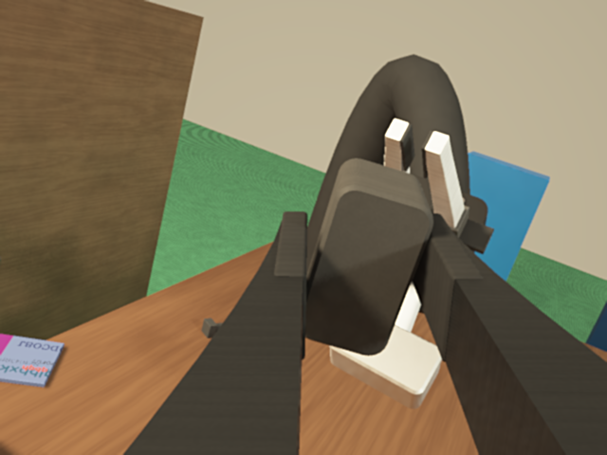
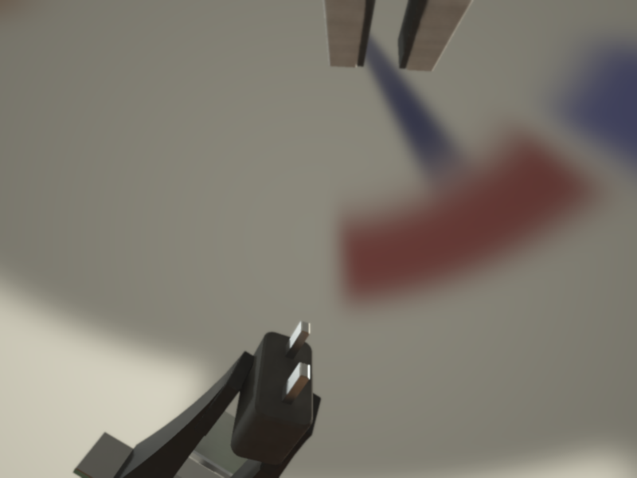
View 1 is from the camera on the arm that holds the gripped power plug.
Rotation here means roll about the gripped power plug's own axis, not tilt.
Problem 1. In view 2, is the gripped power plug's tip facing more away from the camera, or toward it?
Toward
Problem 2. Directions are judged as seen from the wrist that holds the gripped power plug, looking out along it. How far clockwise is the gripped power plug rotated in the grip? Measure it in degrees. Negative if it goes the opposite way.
15
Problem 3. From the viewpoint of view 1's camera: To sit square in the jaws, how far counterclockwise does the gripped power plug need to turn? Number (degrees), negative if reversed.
15
